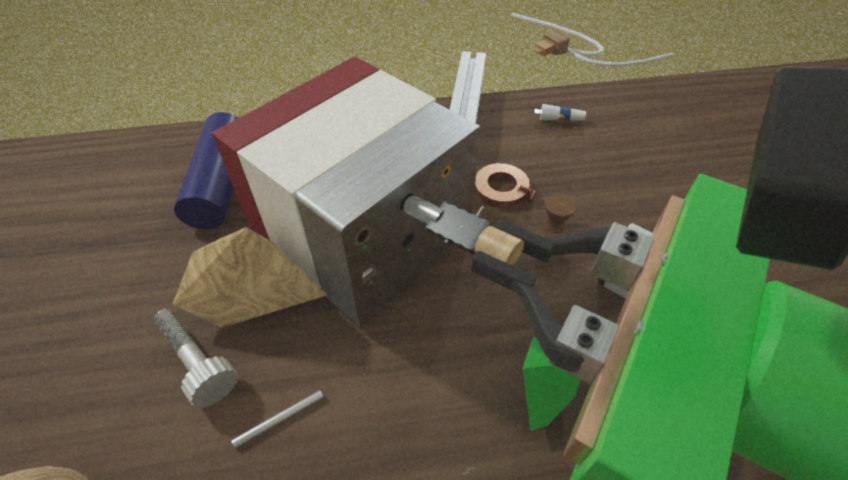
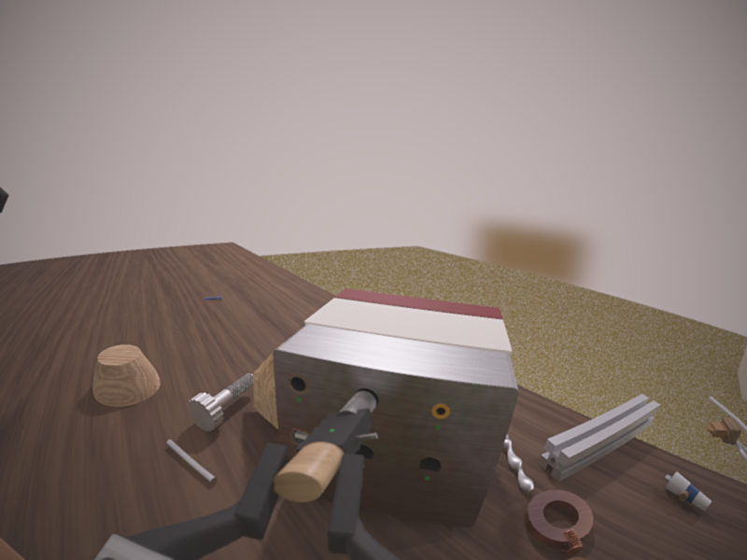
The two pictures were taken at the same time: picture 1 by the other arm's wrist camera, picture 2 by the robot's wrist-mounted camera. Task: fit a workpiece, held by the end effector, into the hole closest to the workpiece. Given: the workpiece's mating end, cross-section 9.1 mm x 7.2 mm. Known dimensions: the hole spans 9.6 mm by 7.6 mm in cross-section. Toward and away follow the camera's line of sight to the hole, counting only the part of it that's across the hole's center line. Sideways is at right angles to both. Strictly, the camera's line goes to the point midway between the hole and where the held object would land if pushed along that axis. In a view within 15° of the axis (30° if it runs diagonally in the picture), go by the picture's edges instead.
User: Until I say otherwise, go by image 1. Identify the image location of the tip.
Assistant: [410, 204]

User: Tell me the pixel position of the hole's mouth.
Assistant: [407, 202]

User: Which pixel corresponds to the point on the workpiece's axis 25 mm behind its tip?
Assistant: [449, 223]

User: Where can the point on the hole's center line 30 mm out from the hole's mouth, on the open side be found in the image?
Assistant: [455, 233]

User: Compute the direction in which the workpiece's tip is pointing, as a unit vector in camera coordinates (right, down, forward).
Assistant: [-0.72, -0.38, 0.58]

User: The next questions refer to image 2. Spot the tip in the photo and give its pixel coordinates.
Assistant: [364, 401]

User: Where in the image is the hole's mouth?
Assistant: [366, 398]

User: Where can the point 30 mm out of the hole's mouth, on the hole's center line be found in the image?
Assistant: [341, 446]

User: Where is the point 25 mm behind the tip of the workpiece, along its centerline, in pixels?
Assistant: [343, 428]

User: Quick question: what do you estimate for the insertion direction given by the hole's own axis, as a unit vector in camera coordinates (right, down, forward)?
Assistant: [0.24, -0.22, 0.94]

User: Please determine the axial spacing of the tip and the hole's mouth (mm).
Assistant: 2

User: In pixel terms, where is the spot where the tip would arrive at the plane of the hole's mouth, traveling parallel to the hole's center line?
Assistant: [366, 398]

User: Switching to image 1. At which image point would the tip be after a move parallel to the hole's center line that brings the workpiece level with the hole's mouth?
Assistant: [406, 202]

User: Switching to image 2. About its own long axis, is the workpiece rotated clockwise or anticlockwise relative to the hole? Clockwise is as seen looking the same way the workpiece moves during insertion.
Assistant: anticlockwise

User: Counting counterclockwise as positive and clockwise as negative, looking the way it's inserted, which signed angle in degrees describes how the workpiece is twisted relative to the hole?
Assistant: 23°

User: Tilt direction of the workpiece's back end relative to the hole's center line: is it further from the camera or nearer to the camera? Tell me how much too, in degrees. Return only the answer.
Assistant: 11 degrees nearer

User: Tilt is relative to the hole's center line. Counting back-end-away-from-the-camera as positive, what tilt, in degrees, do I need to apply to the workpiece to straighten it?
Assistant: 11 degrees

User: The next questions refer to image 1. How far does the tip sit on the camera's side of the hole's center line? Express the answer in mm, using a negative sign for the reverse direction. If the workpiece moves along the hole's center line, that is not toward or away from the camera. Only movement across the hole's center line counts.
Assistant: 0

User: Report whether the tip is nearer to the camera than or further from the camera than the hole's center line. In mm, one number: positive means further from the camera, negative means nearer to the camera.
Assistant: 0
